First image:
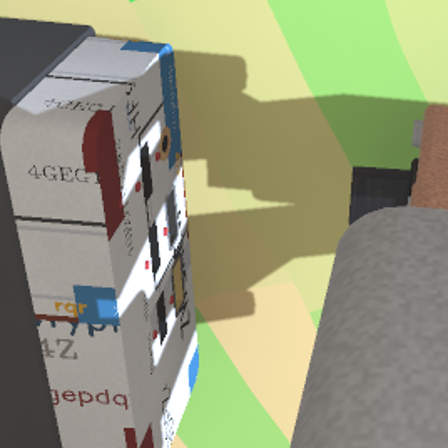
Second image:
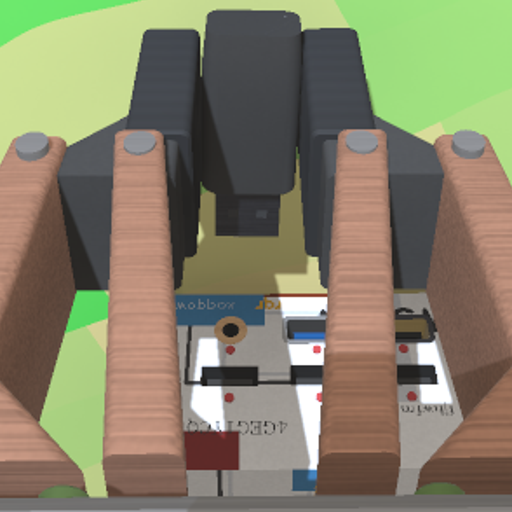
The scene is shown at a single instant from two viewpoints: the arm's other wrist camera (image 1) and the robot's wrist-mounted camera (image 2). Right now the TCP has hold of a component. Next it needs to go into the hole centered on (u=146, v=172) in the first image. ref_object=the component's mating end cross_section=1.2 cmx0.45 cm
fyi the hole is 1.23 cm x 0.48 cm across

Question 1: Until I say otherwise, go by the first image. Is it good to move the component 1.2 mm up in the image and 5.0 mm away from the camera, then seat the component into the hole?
Not yet. That move goes the wrong way. Tilt the component's rear end 5° toward the camera, pivoting on its tip. Shift the component 1.2 mm up in the image and 5.0 mm toward the camera. Then guide it straight in.
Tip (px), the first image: (350, 195)
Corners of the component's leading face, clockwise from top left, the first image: (352, 165), (349, 213), (348, 226), (351, 177)
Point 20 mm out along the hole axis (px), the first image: (248, 181)
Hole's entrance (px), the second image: (229, 375)
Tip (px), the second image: (246, 229)
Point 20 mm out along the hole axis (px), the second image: (228, 313)
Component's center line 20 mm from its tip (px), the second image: (249, 143)
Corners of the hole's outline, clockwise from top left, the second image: (201, 366), (258, 365), (258, 385), (200, 386)
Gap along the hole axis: 39.8 mm
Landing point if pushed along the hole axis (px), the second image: (247, 361)
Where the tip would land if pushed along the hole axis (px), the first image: (153, 179)

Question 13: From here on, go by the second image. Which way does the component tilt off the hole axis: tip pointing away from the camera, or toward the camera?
Toward

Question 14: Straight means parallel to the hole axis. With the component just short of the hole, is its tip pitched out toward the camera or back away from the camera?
Out toward the camera
